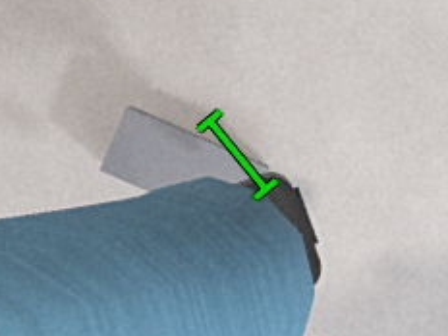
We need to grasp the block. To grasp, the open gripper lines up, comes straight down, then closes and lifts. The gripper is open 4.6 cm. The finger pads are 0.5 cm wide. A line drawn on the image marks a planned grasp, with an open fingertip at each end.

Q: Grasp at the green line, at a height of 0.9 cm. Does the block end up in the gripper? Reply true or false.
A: false
